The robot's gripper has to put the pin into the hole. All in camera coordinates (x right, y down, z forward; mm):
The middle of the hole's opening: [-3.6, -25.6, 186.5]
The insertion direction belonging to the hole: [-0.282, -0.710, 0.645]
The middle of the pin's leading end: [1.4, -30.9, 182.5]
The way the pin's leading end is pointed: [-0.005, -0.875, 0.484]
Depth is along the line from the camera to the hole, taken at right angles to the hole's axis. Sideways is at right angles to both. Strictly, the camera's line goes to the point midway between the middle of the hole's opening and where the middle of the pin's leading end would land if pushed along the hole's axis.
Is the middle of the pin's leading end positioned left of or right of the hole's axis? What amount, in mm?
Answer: right, 7.0 mm
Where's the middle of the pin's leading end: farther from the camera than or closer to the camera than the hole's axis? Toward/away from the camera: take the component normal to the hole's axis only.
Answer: closer
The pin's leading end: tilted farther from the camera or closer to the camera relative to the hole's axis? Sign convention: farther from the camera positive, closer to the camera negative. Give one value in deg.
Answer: -8
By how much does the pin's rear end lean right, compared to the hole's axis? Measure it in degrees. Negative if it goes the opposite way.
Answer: -19
